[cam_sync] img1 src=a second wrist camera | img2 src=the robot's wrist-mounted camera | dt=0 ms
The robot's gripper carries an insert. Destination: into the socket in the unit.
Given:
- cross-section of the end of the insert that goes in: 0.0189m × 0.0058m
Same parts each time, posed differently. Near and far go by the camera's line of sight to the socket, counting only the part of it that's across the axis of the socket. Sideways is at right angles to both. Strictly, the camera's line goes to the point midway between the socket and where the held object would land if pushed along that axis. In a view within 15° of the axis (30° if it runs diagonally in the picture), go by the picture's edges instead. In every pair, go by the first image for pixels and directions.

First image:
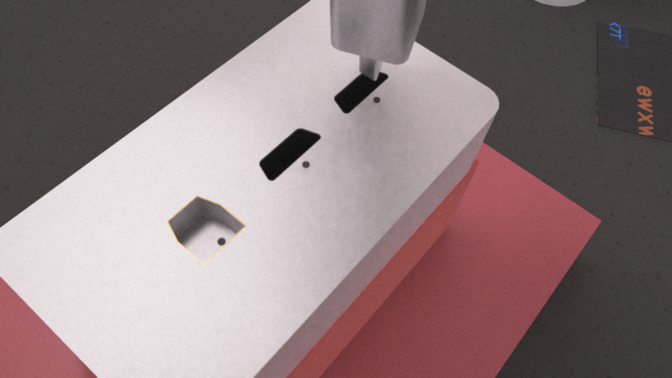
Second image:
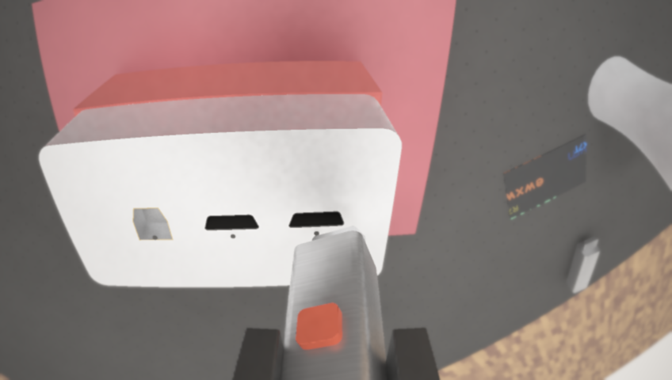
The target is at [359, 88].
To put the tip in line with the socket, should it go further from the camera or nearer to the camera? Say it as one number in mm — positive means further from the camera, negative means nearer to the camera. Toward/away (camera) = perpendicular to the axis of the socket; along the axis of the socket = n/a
-5
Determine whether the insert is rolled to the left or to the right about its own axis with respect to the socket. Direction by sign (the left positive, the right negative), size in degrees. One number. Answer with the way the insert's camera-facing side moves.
-22
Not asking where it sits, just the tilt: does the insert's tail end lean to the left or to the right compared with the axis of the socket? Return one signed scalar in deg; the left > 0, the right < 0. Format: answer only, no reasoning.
+3
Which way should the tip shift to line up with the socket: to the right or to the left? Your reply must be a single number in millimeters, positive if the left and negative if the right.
+3
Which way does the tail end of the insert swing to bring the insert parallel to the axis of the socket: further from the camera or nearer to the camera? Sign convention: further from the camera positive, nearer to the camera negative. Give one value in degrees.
+6
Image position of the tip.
[375, 53]
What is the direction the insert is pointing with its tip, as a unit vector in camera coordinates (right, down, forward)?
[0.00, 0.44, 0.90]

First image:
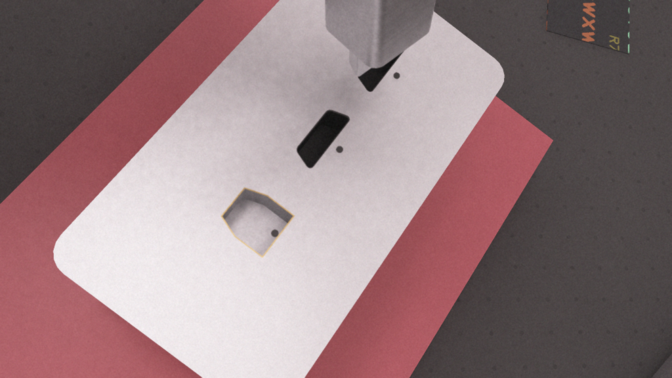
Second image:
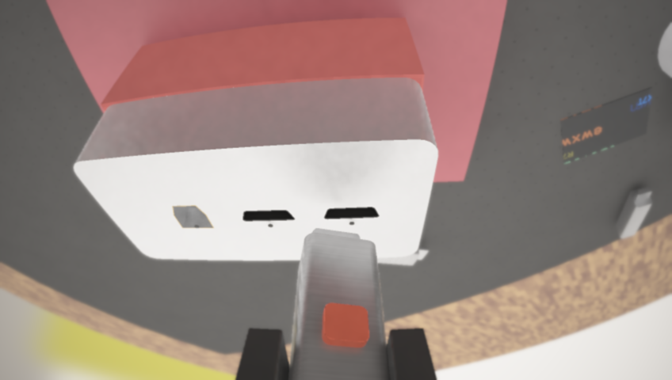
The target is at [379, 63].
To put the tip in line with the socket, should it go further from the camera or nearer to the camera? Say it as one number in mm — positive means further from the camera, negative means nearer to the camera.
+5
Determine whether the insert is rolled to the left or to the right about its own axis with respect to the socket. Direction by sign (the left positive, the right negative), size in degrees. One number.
+15
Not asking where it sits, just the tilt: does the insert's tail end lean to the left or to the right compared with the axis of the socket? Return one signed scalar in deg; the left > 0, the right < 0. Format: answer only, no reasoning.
+16
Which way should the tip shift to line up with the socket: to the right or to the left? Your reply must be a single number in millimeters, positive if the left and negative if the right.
-2
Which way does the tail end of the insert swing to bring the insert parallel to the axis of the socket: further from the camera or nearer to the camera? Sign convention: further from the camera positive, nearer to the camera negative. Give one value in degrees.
-4
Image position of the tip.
[375, 54]
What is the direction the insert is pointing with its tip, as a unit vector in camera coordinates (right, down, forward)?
[0.00, 0.44, 0.90]

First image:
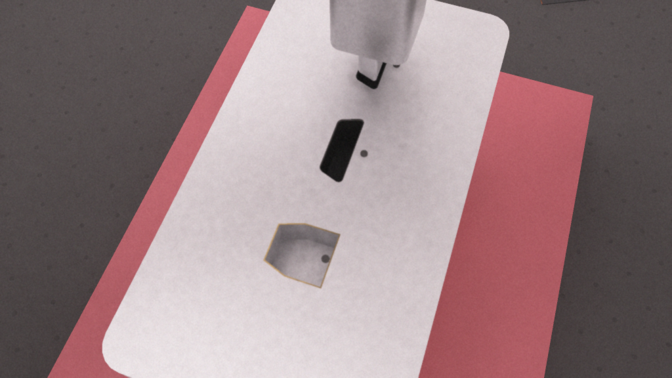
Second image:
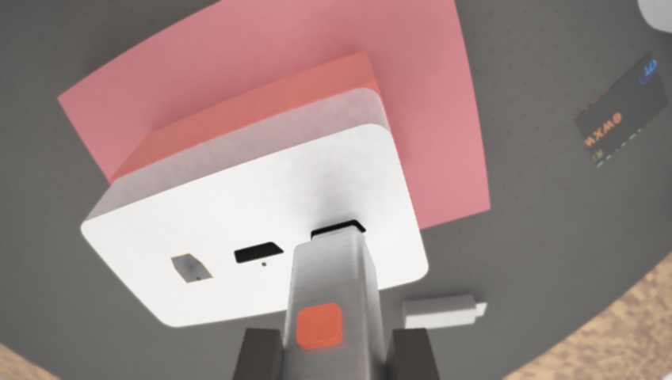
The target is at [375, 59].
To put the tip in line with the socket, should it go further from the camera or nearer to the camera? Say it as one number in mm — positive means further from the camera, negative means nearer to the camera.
0
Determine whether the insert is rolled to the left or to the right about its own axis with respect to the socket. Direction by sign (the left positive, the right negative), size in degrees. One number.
0
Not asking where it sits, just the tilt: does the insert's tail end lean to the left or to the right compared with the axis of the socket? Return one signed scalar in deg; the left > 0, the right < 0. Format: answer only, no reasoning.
0
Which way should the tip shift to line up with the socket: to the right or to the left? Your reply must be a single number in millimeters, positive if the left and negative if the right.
0
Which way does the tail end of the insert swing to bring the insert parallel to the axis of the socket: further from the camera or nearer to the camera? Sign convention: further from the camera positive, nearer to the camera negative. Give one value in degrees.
0
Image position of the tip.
[375, 54]
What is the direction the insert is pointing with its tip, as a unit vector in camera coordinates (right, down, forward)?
[0.00, 0.44, 0.90]

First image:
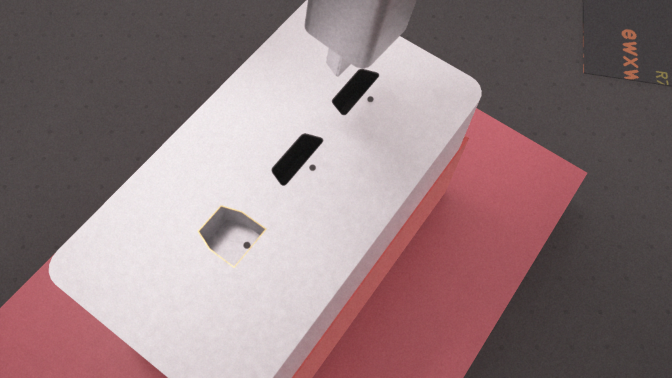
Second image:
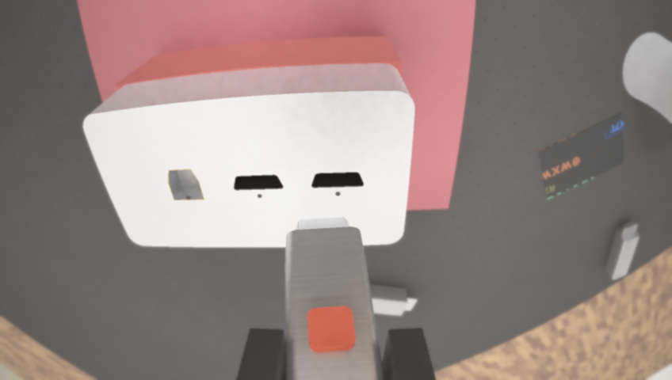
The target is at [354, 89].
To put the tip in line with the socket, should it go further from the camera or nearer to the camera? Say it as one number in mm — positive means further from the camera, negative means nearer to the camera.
+5
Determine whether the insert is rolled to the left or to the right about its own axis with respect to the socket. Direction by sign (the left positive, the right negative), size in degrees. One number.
+1
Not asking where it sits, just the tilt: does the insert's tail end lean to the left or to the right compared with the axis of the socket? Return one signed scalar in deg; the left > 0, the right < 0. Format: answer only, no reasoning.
-7
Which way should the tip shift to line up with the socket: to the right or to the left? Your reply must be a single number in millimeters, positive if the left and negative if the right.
-2
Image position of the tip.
[349, 52]
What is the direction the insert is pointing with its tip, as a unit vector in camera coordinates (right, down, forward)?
[-0.15, 0.42, 0.90]

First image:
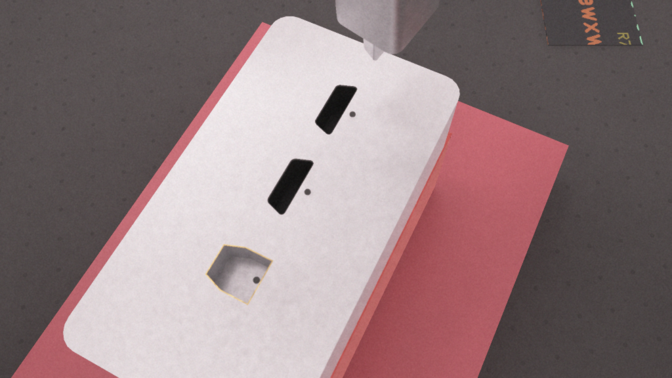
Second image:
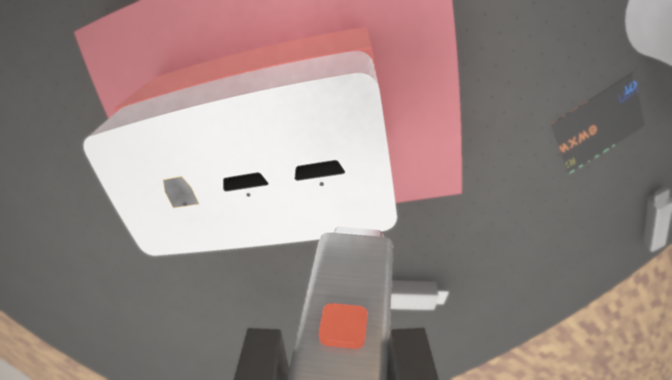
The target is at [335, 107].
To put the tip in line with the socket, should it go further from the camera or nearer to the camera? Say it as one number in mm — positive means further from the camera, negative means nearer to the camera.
-8
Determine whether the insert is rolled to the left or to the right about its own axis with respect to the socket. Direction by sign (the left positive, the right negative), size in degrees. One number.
+11
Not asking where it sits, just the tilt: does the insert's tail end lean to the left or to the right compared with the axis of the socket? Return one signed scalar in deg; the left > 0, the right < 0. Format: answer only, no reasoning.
+2
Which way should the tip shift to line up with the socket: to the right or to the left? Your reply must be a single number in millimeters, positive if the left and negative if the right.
+15
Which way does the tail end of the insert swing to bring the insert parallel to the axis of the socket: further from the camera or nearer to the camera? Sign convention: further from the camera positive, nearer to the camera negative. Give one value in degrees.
+5
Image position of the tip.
[386, 34]
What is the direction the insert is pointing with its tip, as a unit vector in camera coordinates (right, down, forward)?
[0.06, 0.33, 0.94]

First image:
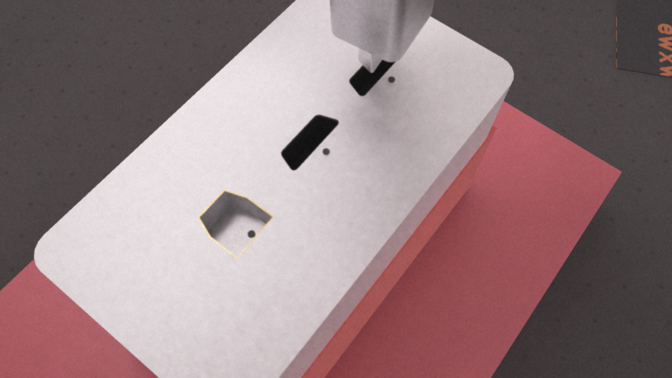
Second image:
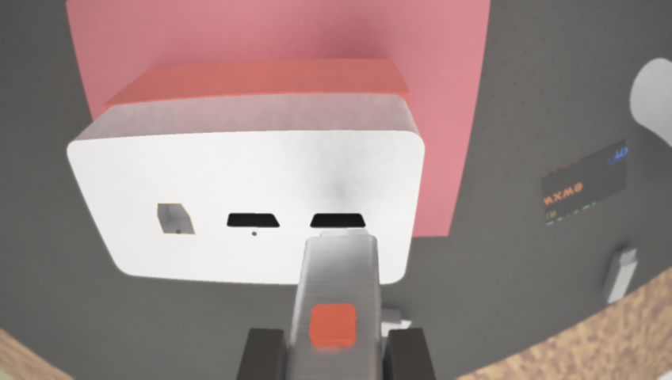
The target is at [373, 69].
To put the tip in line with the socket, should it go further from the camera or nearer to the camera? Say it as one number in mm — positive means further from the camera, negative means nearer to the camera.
-2
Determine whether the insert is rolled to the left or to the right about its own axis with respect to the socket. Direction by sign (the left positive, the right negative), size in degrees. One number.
-6
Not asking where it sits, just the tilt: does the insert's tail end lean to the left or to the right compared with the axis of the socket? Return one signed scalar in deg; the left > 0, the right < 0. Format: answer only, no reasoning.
+2
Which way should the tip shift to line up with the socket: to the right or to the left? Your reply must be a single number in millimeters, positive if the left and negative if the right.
+1
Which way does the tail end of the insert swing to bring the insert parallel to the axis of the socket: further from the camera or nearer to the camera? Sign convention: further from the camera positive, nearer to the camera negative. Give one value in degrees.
+3
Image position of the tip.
[380, 46]
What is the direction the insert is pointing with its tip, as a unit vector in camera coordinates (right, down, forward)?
[0.02, 0.40, 0.92]
